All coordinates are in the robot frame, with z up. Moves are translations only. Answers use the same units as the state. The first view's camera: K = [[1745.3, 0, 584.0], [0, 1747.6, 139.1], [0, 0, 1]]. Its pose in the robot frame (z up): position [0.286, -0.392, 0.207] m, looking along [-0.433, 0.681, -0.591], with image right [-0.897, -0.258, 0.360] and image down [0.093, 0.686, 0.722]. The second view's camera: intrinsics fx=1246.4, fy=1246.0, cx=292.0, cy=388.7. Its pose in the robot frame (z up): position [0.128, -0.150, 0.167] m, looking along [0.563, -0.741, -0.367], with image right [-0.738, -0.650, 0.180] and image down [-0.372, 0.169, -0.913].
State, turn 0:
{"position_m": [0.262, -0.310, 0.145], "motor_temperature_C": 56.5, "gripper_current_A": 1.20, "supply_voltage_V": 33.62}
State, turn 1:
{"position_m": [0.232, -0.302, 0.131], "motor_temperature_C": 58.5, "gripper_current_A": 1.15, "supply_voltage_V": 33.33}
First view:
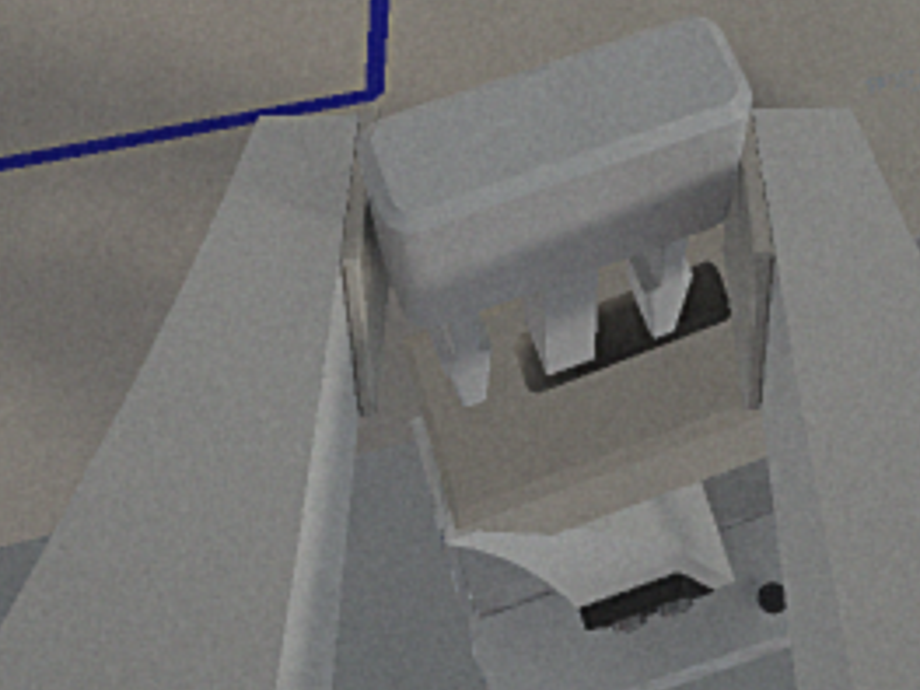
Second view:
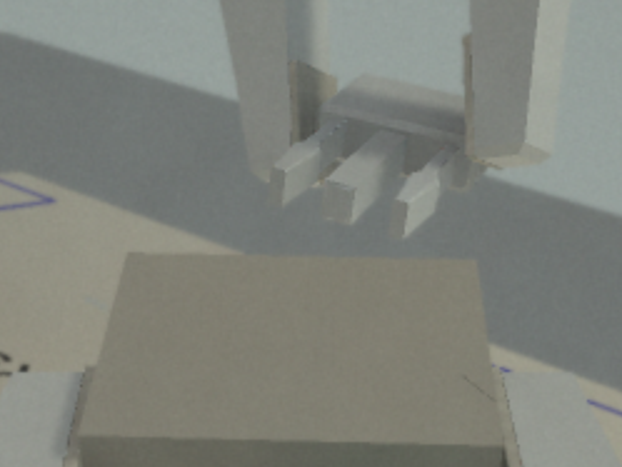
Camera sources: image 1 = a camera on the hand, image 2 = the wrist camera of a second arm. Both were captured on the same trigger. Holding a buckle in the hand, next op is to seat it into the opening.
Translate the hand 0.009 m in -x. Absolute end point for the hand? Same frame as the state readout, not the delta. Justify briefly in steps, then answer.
Now at [0.232, -0.302, 0.131]
Move by [-0.009, 0.000, 0.000]
x: 0.232 - 0.009 = 0.223
y: -0.302 + 0.000 = -0.302
z: 0.131 + 0.000 = 0.131
=> [0.223, -0.302, 0.131]

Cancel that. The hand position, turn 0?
[0.262, -0.310, 0.145]
